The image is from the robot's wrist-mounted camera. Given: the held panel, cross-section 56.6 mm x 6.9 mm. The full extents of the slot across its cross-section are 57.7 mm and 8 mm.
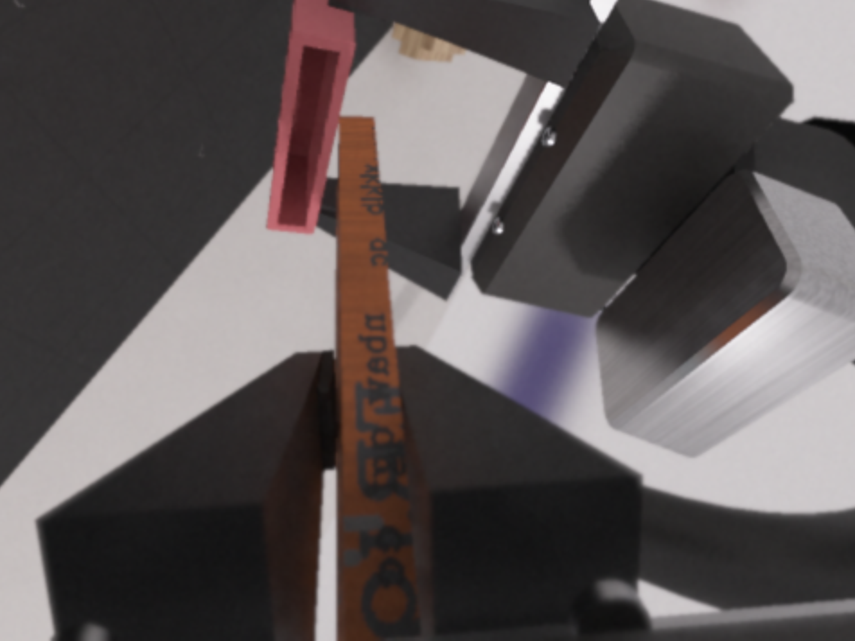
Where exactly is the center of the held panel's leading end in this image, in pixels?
(351, 216)

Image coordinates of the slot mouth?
(304, 150)

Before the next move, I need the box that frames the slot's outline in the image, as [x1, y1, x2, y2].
[277, 46, 339, 227]

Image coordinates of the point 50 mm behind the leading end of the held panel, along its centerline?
(358, 434)

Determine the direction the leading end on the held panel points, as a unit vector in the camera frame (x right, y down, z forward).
[-0.07, -0.72, 0.70]

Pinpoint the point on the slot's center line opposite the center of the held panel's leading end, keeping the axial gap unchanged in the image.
(300, 211)

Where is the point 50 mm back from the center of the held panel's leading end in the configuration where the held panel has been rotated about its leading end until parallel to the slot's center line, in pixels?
(358, 434)

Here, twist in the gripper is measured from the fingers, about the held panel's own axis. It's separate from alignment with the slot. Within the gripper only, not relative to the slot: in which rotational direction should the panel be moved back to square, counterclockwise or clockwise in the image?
Counterclockwise

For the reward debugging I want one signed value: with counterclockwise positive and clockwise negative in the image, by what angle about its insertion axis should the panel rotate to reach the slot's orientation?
-9°

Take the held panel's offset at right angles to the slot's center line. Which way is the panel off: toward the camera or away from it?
Away from the camera, 1 mm.

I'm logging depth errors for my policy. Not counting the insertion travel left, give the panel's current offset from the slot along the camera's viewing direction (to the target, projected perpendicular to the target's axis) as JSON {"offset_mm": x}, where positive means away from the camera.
{"offset_mm": 1}
